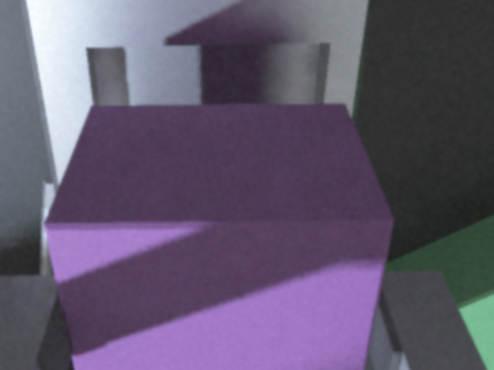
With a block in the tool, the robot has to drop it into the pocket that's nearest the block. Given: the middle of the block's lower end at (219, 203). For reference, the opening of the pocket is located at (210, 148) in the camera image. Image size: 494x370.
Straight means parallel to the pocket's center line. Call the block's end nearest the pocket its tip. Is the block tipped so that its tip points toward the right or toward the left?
Its tip points toward the right.
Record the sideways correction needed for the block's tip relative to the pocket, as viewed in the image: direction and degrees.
Left, 4°
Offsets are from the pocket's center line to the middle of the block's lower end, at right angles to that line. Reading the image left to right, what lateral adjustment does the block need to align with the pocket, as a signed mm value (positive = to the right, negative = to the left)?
-0.8 mm
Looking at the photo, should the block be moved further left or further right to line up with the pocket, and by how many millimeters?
Further left, 0.8 mm
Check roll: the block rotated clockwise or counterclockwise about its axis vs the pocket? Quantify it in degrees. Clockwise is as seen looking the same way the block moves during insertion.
Counterclockwise, 1°
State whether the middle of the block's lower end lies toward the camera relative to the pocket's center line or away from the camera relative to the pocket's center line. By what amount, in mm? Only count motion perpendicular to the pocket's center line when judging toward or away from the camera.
Away, 2.8 mm
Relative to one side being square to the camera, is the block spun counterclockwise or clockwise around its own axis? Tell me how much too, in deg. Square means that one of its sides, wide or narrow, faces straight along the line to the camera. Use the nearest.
0°
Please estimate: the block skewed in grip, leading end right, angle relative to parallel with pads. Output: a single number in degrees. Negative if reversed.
0
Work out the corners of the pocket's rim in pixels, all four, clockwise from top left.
(85, 47), (330, 42), (309, 229), (109, 237)
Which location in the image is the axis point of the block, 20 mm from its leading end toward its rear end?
(219, 263)
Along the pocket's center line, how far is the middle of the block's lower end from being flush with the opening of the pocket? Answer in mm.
20.0 mm
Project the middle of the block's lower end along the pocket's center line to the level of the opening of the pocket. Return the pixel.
(214, 157)
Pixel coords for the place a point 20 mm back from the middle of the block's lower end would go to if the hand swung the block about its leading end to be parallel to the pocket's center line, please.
(225, 263)
